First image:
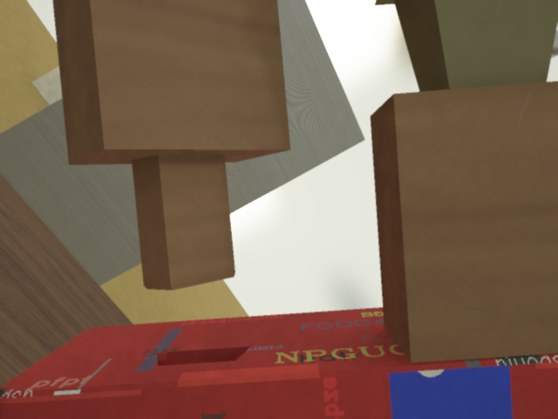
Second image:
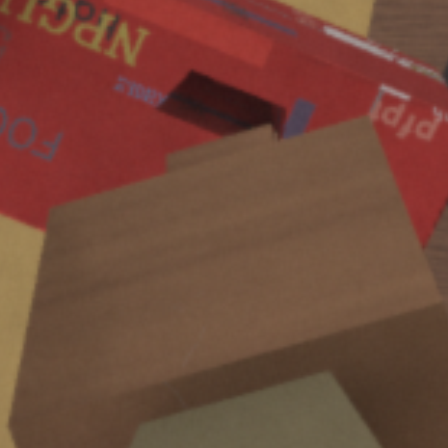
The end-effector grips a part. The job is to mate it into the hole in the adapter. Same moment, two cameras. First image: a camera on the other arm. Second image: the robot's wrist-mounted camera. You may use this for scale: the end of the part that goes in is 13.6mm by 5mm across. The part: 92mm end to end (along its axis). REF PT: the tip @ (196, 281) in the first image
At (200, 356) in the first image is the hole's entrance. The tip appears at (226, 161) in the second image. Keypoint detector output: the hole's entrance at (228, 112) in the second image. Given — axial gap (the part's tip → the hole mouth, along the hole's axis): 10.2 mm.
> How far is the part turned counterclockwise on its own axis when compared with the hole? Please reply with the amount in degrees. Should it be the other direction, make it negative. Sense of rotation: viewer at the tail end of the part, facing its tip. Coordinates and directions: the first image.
40

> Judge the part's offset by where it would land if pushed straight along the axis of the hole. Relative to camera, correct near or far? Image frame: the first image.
Near

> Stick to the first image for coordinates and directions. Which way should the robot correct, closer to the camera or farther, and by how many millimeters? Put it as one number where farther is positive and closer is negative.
-2 mm

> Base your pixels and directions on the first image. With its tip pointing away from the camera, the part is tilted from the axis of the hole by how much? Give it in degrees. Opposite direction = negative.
-1

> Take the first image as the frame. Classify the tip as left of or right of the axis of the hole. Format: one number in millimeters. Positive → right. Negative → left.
0

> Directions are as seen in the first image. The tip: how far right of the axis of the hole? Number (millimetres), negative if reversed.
0

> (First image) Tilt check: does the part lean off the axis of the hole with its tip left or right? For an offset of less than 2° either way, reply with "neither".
neither

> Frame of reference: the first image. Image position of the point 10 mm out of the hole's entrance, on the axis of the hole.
(194, 285)

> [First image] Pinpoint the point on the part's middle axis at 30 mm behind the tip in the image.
(176, 72)

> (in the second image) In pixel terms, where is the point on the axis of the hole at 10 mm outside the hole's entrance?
(231, 146)

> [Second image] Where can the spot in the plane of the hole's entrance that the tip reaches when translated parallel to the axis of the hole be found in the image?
(223, 125)

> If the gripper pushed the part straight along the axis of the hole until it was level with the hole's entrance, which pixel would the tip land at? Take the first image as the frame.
(202, 352)

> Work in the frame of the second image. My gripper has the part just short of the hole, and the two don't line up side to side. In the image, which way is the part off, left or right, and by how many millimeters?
Left, 1 mm

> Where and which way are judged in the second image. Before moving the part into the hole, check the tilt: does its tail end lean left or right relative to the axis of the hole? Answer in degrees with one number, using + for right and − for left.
1

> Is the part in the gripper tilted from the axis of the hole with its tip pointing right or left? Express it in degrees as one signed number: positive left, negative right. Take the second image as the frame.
1
